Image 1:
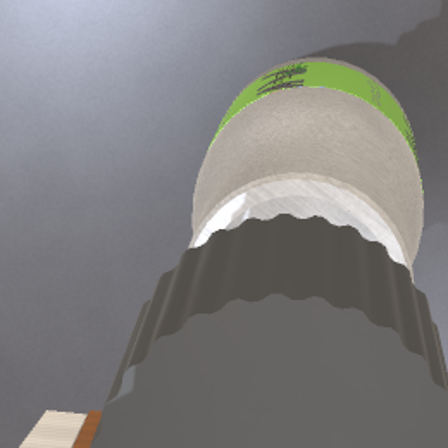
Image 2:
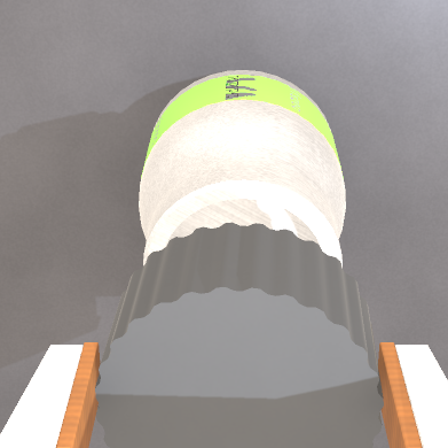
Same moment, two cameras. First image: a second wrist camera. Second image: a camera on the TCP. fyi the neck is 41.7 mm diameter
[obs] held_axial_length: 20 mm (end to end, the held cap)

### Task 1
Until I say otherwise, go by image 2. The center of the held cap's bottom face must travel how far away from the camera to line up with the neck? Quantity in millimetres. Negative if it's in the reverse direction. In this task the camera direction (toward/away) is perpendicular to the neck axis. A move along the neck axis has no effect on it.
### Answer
-1
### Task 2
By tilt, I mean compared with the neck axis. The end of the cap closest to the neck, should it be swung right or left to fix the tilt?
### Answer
It should be swung left.
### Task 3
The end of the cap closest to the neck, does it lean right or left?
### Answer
It leans right.
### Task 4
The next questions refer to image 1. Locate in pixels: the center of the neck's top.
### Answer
[296, 292]
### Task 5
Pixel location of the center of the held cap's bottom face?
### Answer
[285, 370]
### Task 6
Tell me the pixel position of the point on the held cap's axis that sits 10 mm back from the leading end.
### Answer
[282, 420]
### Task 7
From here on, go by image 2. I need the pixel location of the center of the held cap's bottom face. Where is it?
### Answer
[243, 334]
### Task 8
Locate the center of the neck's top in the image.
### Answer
[242, 272]
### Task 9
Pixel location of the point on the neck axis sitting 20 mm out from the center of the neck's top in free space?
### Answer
[243, 329]
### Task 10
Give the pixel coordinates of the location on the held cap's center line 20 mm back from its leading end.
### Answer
[238, 408]
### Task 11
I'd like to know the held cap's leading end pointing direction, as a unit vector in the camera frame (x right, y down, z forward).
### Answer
[0.05, -0.40, 0.92]
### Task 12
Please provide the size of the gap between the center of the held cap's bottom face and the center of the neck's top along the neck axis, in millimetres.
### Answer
21 mm
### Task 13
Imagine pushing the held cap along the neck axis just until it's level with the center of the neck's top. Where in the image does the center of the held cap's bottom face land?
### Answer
[242, 274]
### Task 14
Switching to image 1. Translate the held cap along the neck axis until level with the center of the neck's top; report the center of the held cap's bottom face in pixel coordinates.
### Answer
[297, 289]
